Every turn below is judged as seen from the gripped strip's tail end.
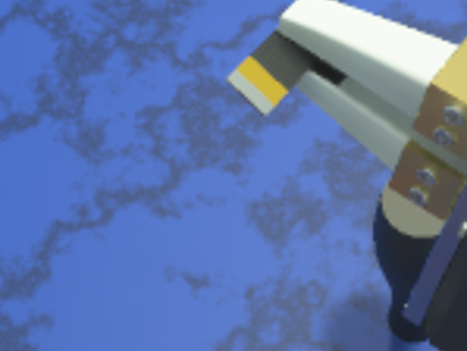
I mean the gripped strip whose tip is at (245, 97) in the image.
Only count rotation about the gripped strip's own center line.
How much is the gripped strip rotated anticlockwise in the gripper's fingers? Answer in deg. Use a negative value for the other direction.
18
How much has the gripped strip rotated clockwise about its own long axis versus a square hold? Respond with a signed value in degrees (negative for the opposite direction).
-18
